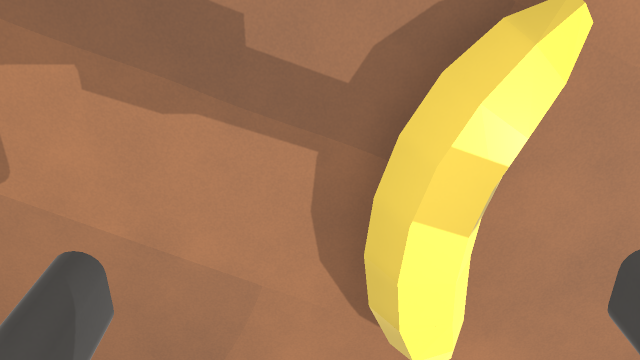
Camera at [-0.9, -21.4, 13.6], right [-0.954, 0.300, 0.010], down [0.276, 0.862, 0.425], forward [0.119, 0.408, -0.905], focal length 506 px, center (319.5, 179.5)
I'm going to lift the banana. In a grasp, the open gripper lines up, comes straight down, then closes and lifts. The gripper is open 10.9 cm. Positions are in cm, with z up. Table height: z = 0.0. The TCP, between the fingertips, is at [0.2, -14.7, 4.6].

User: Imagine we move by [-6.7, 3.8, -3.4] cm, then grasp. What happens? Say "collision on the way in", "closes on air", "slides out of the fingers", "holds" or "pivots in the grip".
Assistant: collision on the way in
